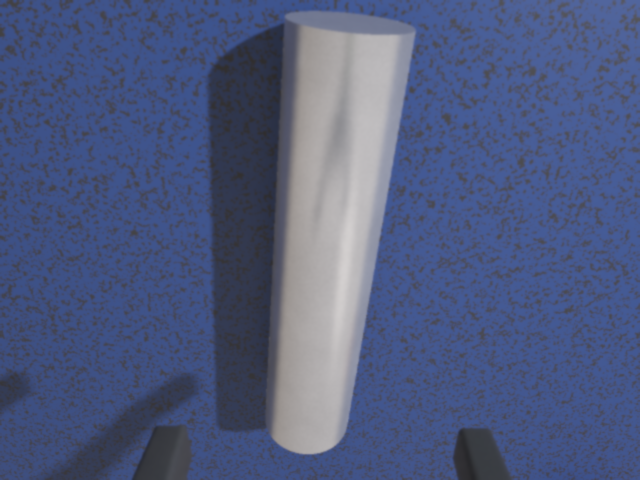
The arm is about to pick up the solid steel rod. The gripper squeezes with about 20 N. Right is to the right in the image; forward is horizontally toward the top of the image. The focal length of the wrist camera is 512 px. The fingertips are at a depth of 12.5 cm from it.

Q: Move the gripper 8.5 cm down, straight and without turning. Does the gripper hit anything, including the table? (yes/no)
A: no

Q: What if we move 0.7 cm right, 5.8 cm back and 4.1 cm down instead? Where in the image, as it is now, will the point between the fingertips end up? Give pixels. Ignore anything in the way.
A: [341, 449]

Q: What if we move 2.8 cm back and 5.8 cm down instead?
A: [322, 357]

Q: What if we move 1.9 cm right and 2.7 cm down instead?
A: [387, 363]

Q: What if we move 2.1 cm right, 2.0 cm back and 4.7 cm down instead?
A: [384, 363]

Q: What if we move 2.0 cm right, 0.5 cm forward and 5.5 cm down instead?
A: [383, 291]

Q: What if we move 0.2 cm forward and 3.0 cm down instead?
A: [322, 353]

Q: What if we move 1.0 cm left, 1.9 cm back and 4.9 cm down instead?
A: [295, 357]
